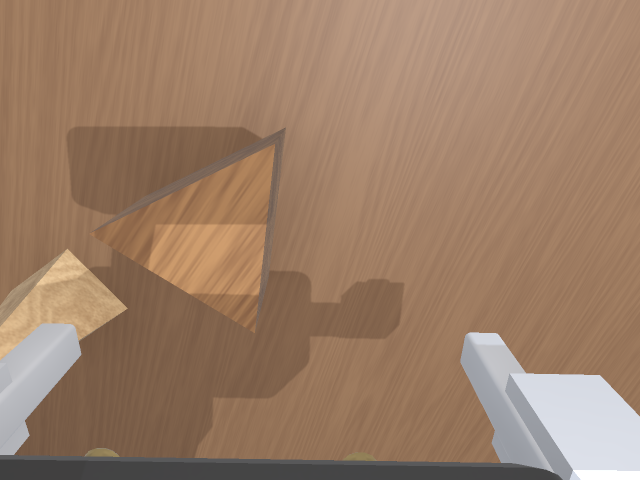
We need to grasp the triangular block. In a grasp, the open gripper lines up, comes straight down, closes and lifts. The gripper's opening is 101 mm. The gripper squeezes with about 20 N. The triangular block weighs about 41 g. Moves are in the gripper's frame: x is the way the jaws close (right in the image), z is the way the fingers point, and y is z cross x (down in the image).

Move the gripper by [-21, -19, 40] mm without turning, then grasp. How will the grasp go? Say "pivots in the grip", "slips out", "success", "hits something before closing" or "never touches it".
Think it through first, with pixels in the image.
Open fingertips: [71, 218] and [368, 226]
Their height above the table: 25 mm
Way in: clear.
The fingers overlap it by 17 mm from their tips.
Width at the pads: 53 mm
Once gripped, the pads press on it head-on.
Weight: about 41 g
Center of mass: [221, 220], 10 mm horizontally from the middle of where it's gripped
The pads can hold that.
Answer: success
